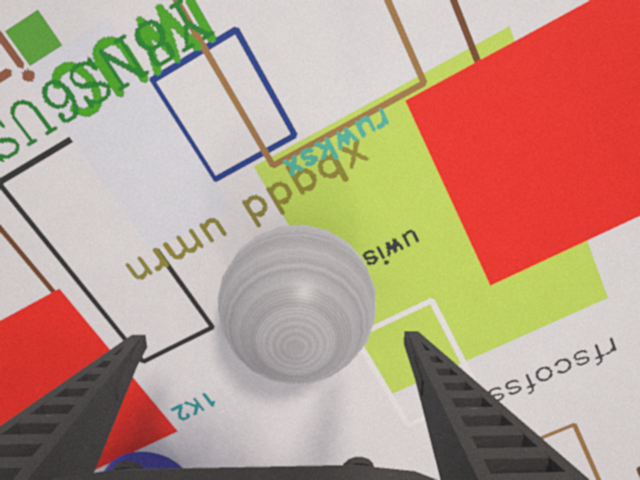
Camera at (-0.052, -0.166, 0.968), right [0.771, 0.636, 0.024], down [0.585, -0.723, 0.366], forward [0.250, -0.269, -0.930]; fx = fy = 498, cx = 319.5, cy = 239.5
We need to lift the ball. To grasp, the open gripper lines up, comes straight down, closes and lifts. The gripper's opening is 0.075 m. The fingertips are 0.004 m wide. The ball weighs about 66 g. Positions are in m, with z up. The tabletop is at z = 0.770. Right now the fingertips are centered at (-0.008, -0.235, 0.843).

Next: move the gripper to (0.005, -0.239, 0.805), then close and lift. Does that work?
Yes.

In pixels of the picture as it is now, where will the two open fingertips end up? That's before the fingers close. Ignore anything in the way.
(203, 311) and (404, 308)

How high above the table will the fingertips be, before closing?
0.035 m

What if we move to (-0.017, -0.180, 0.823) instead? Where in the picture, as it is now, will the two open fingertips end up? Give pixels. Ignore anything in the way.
(241, 164) and (494, 163)

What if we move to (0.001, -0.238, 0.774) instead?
(209, 268) and (385, 266)

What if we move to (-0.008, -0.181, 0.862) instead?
(251, 227) and (579, 224)

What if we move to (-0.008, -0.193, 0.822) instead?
(240, 212) and (482, 210)
